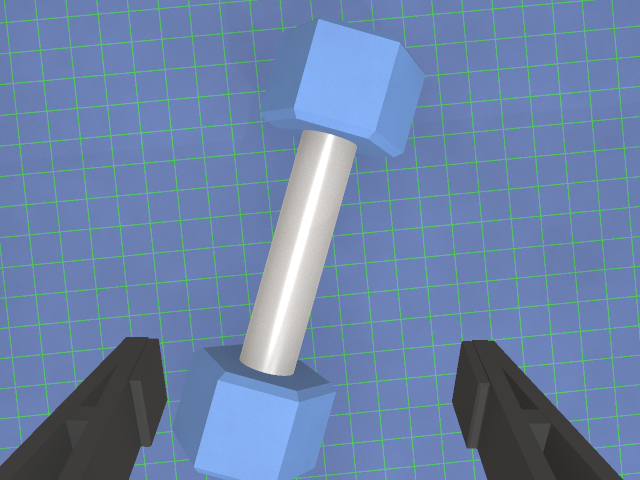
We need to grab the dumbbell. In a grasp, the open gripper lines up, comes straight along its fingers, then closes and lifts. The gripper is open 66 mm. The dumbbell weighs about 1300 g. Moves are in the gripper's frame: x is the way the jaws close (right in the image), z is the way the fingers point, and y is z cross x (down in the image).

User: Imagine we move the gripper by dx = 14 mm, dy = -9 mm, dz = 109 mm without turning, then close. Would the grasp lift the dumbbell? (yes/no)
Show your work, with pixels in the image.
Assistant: Open fingertips: (263, 172) and (428, 174)
Their height above the table: 41 mm
Way in: clear.
The fingers overlap it by 2 mm from their tips.
They meet a corner or a slope.
That's too steep for friction to hold.
Answer: no
